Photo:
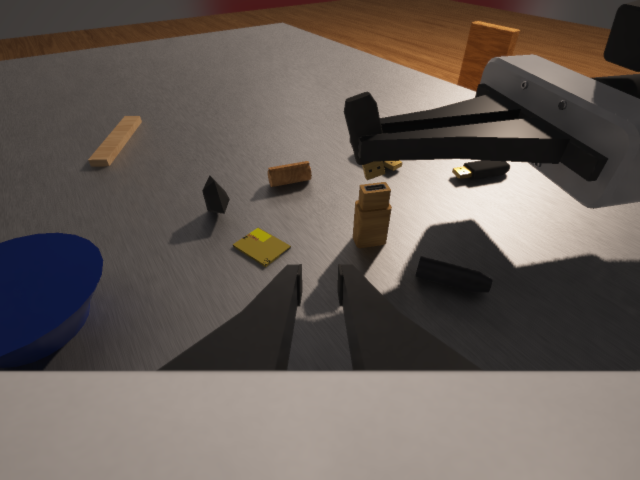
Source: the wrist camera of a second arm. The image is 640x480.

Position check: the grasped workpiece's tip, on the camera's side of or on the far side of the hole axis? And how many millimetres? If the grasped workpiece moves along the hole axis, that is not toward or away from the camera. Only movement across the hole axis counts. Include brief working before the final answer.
Tip at [375, 175], hole at [375, 187]
Gap along the axis ≈ 7.7 mm
Pushed straight in, it lands at [374, 186]
Its miss has a component of 0.7 px away from the camera
Scale that way ≈ 0.87 px/mm
Offset = 0.7 / 0.87 = 0.8 mm
So: Far side, 0.8 mm
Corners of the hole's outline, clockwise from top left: [364, 186], [383, 184], [385, 188], [367, 190]
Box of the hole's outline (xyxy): [364, 184, 385, 190]
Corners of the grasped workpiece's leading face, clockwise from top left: [364, 177], [383, 171], [385, 174], [367, 180]
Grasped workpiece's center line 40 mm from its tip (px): [361, 113]
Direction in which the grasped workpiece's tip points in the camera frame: [0.28, 0.76, 0.58]
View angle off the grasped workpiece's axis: 61°
